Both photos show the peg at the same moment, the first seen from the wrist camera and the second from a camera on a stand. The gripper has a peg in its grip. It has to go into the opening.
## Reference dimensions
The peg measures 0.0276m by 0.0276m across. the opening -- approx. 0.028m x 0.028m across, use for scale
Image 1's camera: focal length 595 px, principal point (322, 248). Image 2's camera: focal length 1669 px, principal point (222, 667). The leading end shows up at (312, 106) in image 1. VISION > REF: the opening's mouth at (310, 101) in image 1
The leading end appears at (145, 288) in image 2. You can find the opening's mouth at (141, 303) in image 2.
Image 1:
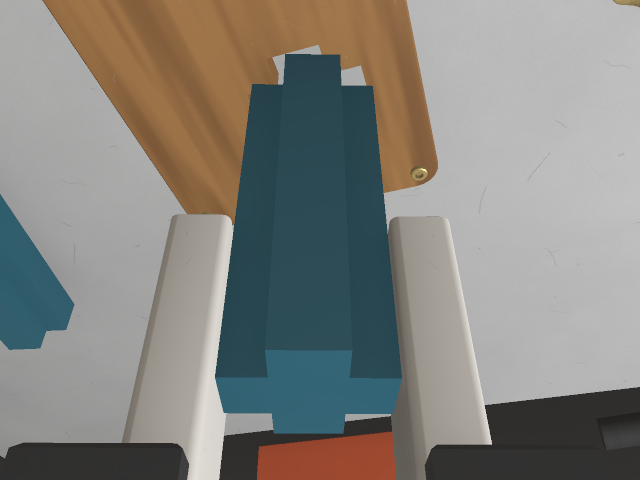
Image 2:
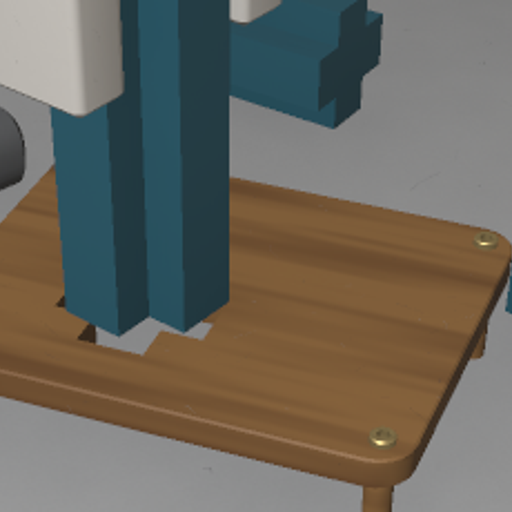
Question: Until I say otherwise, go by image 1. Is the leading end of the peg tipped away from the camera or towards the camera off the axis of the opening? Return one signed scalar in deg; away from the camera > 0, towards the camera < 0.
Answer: 0
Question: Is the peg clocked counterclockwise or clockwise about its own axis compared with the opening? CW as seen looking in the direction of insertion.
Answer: clockwise
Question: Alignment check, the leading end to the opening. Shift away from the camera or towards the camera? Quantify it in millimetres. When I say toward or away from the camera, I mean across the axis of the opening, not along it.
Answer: away, 1.4 mm
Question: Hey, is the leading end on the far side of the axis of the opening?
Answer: no
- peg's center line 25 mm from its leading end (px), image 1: (311, 179)
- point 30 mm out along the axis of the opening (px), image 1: (309, 187)
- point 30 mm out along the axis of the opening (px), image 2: (135, 147)
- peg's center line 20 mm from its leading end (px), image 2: (141, 185)
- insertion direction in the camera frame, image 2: [0.00, 0.69, 0.72]
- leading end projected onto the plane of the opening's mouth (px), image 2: (146, 307)
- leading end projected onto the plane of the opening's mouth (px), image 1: (312, 96)
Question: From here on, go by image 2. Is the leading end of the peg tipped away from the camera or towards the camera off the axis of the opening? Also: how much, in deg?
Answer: 0°
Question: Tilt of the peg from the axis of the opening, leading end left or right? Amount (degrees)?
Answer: 0°
